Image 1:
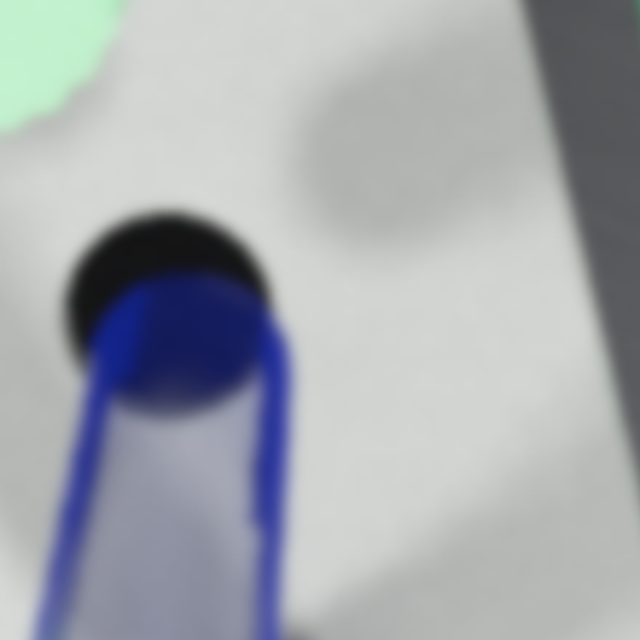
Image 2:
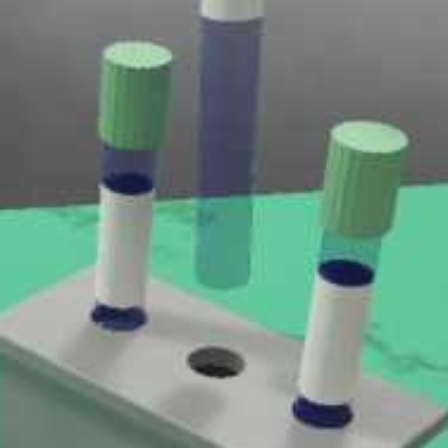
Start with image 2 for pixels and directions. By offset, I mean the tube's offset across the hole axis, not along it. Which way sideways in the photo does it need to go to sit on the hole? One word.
right
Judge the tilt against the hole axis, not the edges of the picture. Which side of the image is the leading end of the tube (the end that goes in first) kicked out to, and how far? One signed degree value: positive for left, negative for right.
-4.4°
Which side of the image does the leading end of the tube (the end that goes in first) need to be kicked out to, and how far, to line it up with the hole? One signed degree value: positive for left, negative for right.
4.4°
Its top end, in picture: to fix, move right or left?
right
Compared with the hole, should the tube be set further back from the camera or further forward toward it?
Further back
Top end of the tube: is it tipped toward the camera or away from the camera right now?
away
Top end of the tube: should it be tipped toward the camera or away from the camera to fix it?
toward
